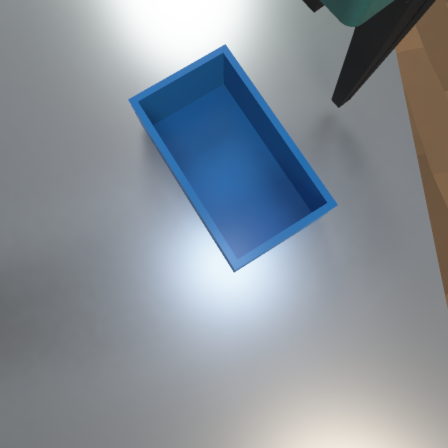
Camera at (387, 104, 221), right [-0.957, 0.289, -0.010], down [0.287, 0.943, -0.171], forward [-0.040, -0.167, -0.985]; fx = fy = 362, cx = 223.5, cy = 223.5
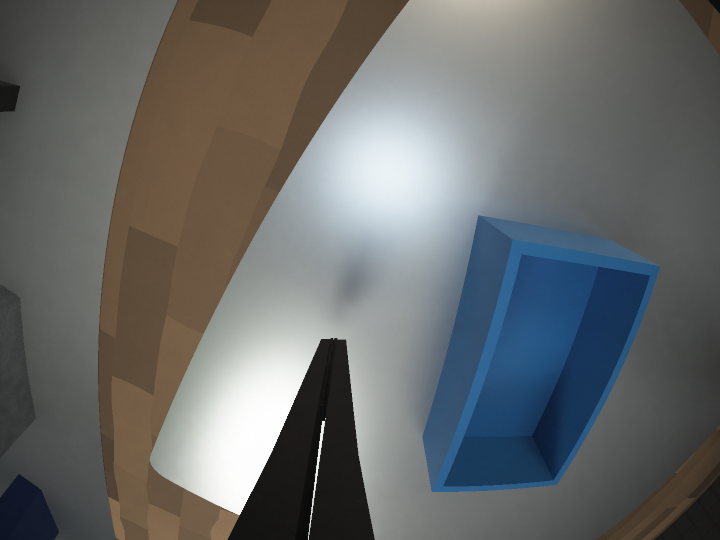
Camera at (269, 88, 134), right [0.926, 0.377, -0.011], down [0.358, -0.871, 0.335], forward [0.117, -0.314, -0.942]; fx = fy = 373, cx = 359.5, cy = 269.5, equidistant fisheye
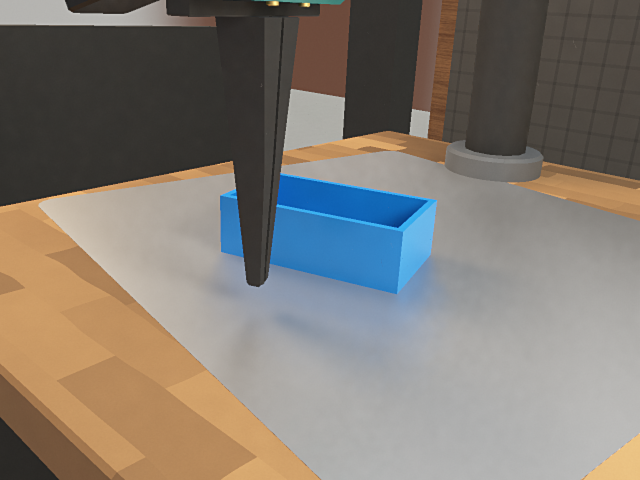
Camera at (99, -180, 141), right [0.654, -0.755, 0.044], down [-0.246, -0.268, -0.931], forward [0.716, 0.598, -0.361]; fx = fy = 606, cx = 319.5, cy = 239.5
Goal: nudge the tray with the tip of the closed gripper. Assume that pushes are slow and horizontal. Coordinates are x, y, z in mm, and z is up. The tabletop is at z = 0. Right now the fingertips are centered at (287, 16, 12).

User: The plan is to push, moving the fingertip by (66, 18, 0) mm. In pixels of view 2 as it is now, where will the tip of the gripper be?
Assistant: (503, 358)

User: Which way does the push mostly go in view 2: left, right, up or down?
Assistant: right

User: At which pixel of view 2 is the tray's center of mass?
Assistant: (526, 364)

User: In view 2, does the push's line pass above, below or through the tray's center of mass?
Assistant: Through it

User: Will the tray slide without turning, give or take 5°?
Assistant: Yes.
